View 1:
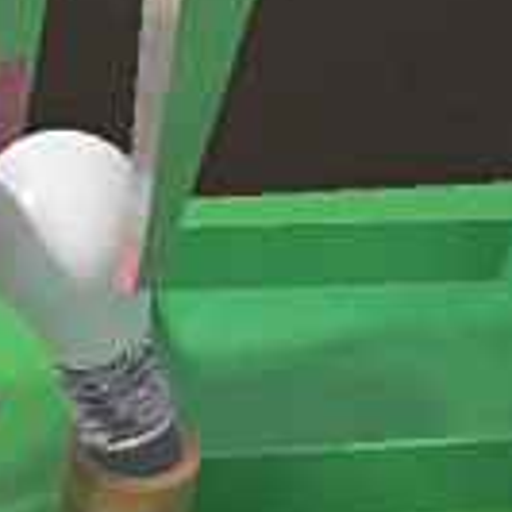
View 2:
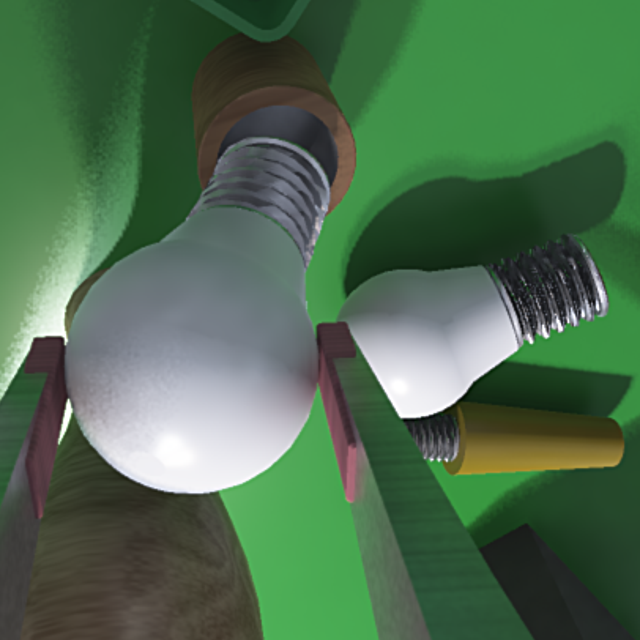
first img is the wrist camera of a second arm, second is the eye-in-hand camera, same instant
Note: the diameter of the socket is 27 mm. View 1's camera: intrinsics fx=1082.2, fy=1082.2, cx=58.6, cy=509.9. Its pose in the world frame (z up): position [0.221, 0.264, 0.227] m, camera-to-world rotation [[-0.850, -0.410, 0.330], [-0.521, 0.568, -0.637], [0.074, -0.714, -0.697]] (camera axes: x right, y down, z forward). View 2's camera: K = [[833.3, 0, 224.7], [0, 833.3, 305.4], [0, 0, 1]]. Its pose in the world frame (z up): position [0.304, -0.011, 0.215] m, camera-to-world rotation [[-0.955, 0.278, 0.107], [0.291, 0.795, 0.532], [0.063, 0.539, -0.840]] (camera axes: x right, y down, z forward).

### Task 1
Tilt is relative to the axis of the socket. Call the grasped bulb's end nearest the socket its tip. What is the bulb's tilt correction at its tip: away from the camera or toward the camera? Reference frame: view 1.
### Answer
The tip needs 5° away from the camera.
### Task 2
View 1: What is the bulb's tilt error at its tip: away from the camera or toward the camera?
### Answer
The tip is off by 5° toward the camera.
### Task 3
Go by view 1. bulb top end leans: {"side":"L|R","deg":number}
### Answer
{"side":"L","deg":23}
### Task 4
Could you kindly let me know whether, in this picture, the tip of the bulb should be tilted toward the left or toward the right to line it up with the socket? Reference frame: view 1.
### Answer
The tip should be tilted toward the left.
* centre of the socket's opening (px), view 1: [134, 443]
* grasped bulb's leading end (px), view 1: [128, 423]
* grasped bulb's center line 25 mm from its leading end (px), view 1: [99, 339]
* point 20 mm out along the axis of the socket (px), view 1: [143, 381]
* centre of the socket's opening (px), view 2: [277, 165]
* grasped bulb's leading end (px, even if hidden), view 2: [273, 185]
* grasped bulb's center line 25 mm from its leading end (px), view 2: [240, 258]
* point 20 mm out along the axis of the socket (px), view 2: [289, 204]
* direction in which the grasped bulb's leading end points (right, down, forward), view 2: [0.30, -0.67, 0.68]
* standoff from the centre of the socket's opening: 7 mm
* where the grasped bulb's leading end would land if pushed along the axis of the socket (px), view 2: [270, 172]
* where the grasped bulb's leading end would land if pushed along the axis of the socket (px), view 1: [125, 442]
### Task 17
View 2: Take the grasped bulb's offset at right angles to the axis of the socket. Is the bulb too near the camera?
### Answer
No
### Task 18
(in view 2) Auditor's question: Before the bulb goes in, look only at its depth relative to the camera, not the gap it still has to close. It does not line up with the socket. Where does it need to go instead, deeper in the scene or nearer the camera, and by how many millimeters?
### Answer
Nearer the camera, 1 mm
